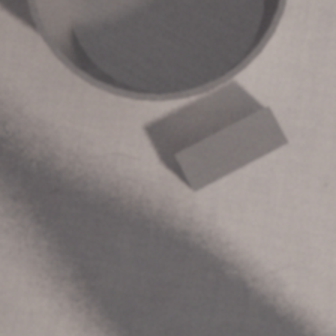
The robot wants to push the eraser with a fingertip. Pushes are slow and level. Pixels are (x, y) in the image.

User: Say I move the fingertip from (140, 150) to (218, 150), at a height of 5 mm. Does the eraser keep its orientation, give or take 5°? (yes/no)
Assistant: no
